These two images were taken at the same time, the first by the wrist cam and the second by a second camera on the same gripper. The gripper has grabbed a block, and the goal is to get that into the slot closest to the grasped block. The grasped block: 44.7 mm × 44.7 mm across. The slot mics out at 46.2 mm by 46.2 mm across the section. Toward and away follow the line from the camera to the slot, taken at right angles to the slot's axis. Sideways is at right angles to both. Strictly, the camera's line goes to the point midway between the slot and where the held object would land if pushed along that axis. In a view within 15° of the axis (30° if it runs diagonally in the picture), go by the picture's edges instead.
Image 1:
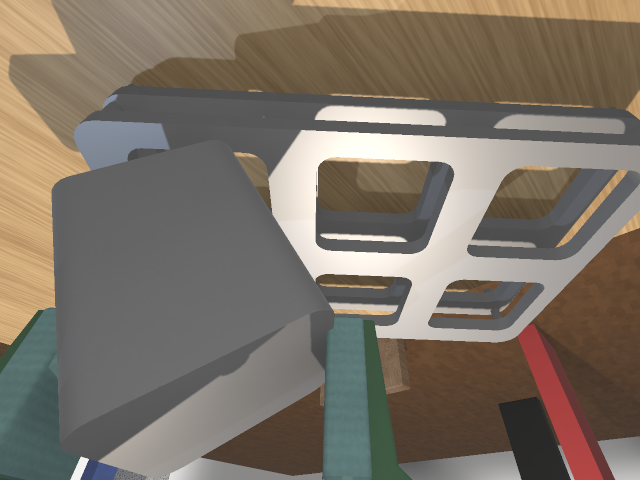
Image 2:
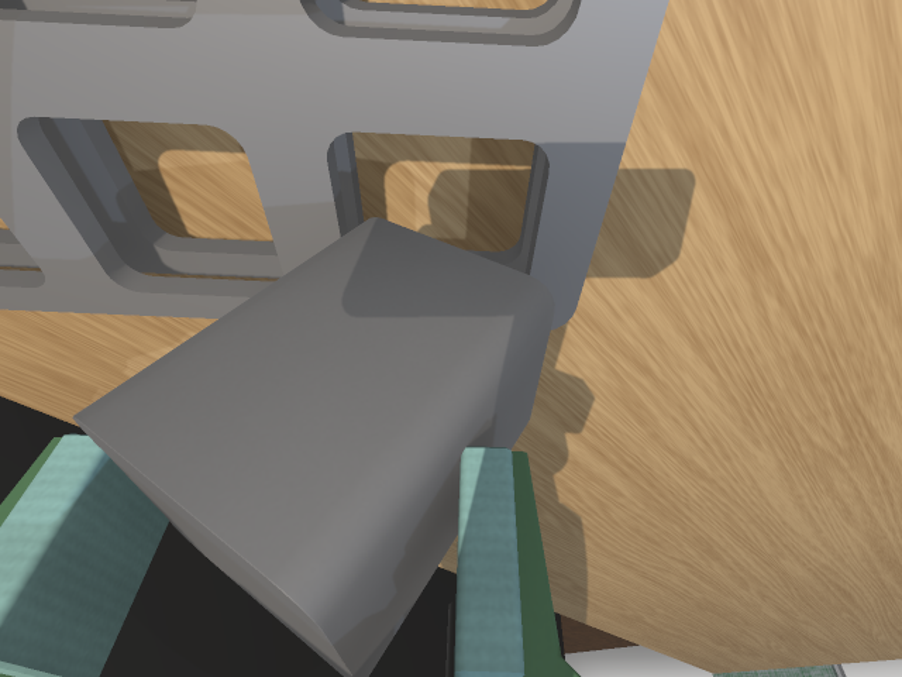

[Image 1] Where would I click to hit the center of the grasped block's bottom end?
[171, 218]
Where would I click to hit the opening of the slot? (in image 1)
[209, 204]
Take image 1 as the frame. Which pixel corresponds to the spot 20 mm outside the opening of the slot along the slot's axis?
[193, 245]
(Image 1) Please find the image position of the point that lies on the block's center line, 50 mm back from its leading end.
[222, 363]
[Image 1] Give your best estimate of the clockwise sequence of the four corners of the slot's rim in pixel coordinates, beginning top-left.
[120, 147], [265, 153], [276, 248], [166, 243]
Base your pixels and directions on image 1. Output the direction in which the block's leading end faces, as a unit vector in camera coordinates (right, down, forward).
[-0.49, -0.66, 0.57]
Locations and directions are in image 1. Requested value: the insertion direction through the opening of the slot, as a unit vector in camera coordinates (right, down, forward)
[0.02, -0.72, 0.69]
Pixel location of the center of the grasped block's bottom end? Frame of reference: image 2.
[449, 329]
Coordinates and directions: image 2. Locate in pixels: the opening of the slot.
[438, 233]
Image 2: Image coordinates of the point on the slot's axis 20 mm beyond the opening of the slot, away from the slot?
[432, 290]
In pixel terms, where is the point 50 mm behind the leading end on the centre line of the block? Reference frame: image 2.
[276, 514]
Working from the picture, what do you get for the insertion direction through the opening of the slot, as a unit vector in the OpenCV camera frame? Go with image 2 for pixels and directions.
[0.02, -0.72, 0.69]
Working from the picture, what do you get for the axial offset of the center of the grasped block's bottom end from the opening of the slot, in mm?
19.6 mm
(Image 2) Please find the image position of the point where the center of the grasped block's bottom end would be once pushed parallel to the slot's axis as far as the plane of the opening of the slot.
[453, 272]
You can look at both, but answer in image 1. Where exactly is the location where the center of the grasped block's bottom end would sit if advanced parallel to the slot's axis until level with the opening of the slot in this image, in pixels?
[191, 179]
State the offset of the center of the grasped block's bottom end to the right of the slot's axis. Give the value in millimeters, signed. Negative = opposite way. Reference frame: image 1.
-9.0
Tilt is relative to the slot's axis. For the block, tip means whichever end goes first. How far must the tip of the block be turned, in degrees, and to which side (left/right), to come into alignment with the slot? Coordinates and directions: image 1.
27 degrees, right
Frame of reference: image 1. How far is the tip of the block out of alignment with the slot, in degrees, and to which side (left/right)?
27 degrees, left
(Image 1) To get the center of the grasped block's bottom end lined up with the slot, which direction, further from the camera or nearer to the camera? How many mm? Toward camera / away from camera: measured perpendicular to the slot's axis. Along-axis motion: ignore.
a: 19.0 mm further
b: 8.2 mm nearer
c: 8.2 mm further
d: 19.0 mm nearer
c
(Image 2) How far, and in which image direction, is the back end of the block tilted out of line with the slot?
31° to the left
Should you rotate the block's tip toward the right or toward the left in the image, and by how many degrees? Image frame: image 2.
Toward the left, 31°
